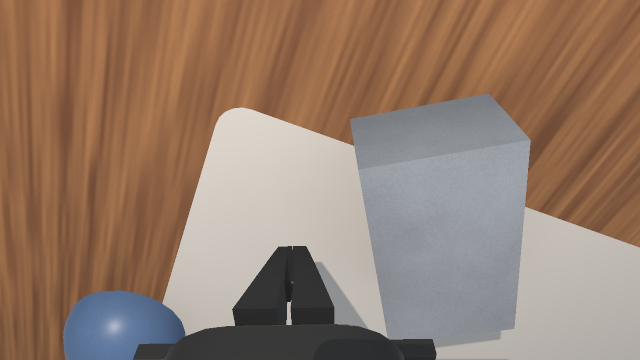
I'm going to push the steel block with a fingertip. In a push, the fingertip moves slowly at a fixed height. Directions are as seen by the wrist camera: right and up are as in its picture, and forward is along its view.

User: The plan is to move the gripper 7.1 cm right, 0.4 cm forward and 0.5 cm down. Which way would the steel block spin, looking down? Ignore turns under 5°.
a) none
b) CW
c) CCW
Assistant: c
